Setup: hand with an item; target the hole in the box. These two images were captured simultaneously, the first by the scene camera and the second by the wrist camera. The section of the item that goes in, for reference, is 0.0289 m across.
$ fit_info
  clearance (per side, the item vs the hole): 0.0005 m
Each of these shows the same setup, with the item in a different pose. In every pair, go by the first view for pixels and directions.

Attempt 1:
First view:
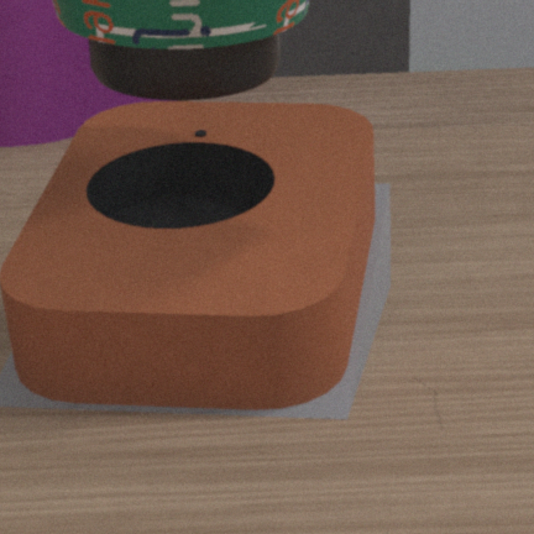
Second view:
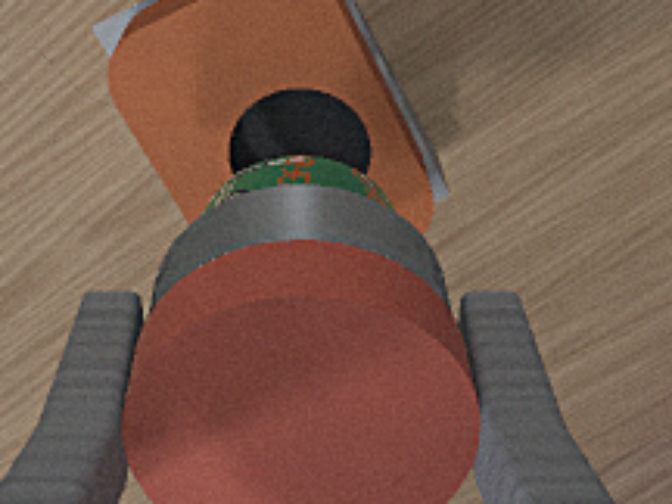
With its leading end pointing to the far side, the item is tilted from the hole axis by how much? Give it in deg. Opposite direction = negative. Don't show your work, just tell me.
-3.9

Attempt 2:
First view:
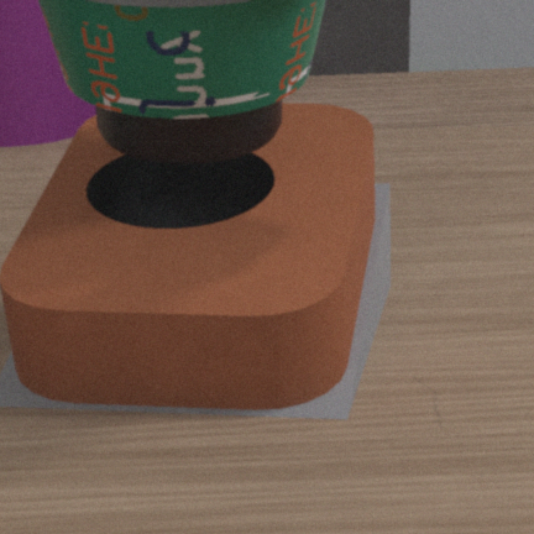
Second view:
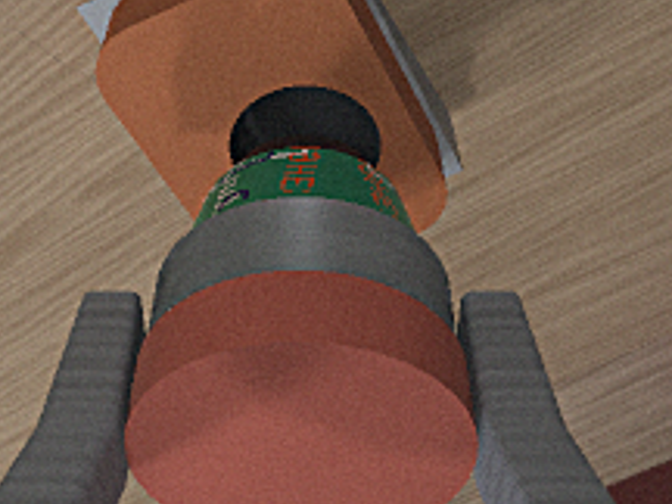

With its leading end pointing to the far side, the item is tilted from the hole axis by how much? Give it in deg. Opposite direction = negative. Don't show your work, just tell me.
-1.8

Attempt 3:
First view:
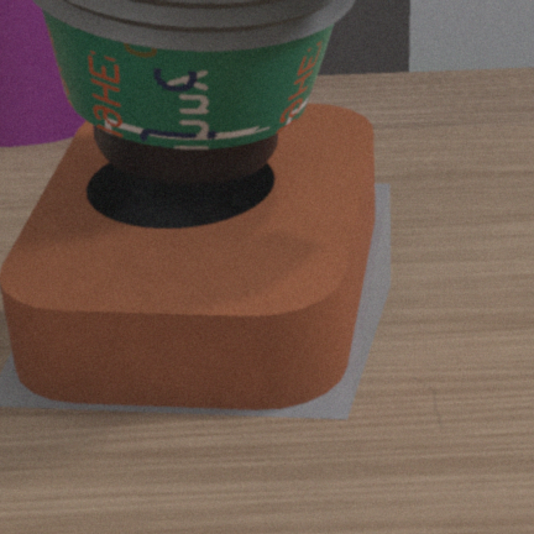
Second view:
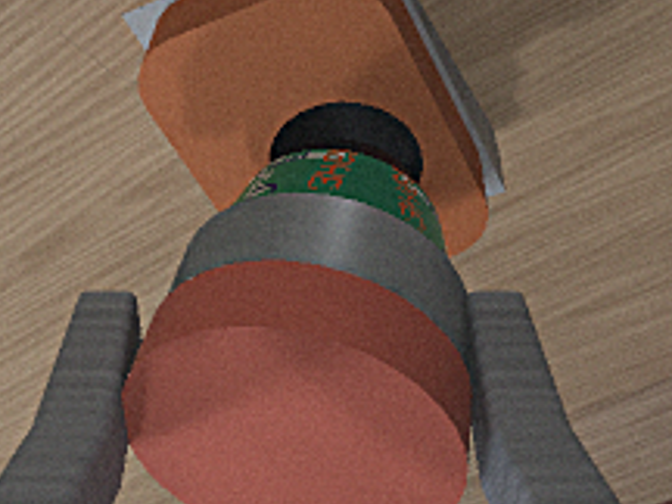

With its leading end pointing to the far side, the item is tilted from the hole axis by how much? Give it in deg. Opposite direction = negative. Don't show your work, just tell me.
4.3

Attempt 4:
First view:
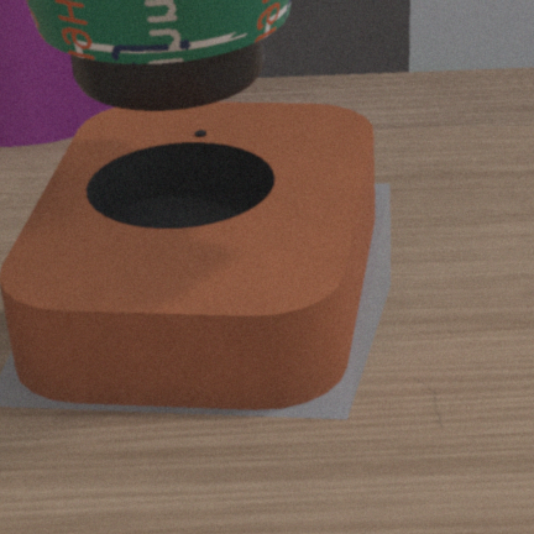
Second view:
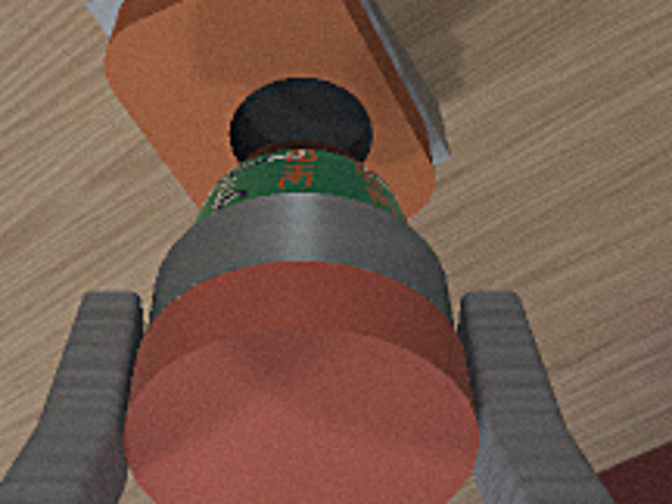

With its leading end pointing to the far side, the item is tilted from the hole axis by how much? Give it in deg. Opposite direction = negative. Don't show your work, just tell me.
0.0
